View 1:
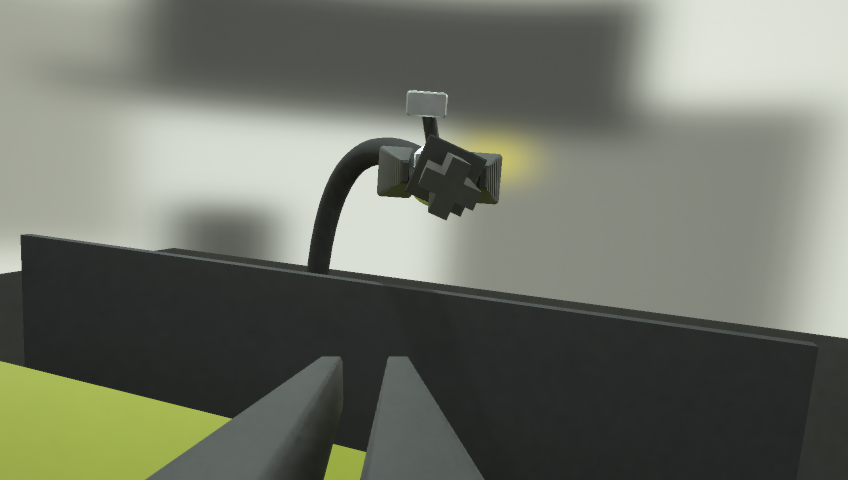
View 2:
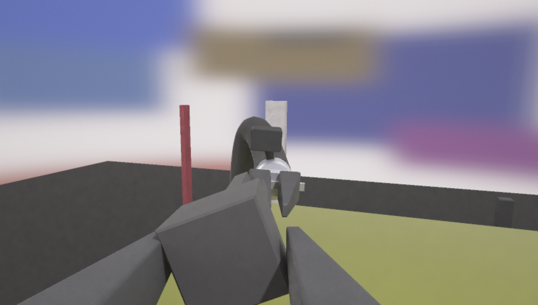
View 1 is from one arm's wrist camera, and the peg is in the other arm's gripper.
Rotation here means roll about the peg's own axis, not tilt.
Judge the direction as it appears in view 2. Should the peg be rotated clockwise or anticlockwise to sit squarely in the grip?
clockwise
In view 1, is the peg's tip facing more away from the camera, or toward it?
toward
